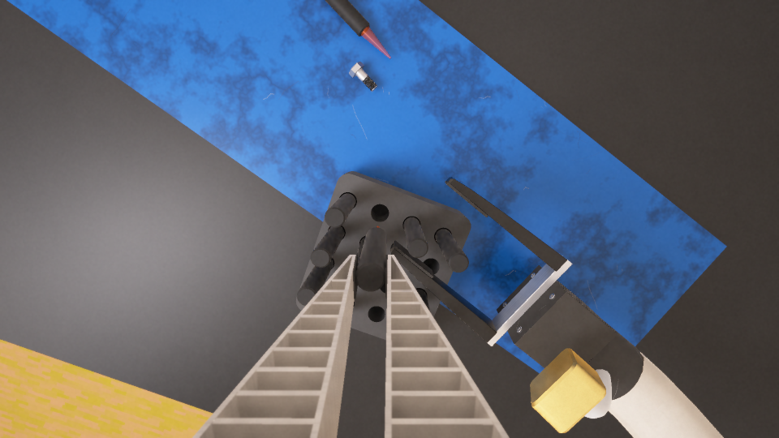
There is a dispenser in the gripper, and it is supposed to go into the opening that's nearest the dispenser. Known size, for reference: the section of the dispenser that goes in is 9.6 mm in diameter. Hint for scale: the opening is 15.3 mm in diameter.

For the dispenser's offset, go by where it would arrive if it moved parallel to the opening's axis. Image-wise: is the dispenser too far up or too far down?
Too far down
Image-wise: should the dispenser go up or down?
Up
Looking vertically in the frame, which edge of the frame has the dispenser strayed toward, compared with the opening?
The bottom edge
